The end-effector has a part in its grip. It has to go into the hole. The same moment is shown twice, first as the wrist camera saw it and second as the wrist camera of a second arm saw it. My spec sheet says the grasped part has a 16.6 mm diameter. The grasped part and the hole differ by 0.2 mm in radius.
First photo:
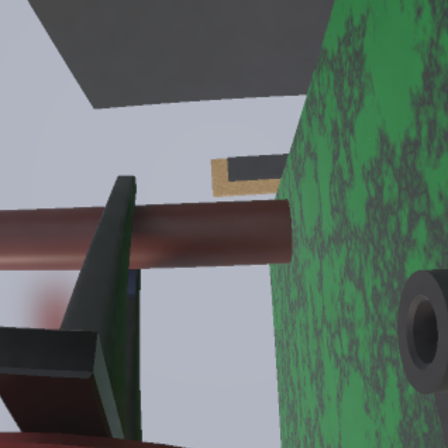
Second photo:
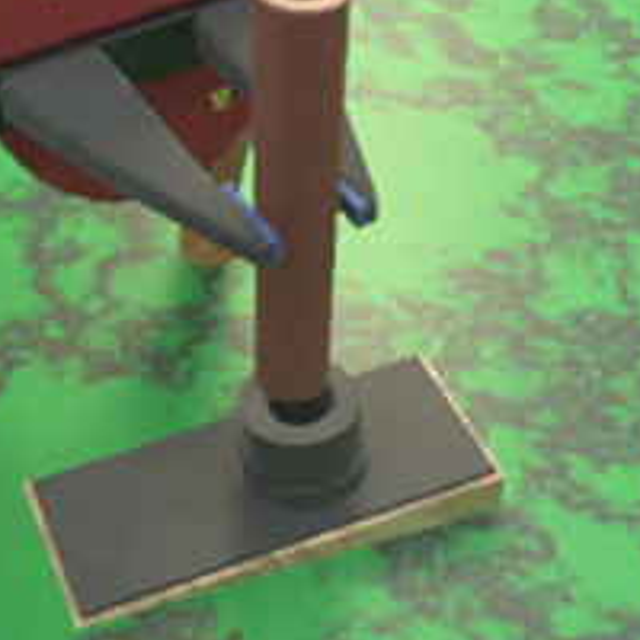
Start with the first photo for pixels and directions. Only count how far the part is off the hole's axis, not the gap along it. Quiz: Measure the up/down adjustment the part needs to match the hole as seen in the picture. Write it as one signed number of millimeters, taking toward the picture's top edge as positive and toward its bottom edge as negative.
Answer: -27.4 mm
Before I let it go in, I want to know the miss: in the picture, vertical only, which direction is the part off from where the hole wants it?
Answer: Up
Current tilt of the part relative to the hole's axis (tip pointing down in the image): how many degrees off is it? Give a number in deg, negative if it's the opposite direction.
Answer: -2
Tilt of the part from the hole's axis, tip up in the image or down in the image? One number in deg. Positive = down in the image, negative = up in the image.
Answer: -2
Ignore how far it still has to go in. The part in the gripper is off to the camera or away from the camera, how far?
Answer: Away from the camera, 5.7 mm.
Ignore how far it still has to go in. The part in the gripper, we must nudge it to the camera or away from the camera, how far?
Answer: To the camera, 5.7 mm.
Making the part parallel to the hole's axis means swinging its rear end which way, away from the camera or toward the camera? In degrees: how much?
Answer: toward, 5°
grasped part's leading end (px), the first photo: [288, 231]
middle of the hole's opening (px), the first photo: [421, 332]
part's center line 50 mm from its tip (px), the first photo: [96, 238]
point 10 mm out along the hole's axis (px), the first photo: [385, 335]
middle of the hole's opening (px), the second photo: [299, 399]
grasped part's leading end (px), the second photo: [291, 375]
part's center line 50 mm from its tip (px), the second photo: [296, 169]
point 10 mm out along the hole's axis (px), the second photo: [296, 370]
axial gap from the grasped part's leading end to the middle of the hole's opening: 33.9 mm
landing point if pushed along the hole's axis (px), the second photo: [301, 478]
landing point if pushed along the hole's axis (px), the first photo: [409, 229]
